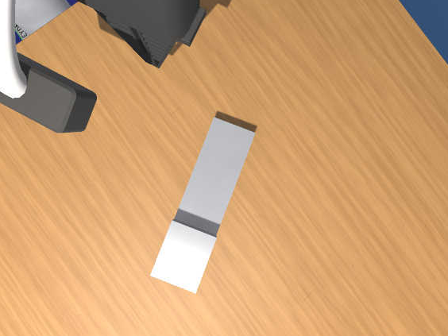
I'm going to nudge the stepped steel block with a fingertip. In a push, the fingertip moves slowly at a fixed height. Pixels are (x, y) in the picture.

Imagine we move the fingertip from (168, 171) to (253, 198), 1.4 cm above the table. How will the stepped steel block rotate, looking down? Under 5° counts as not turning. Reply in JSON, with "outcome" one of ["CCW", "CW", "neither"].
{"outcome": "CW"}

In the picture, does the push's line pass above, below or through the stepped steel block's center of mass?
Above it

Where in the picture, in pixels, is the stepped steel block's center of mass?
(199, 214)

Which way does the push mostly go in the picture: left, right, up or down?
right
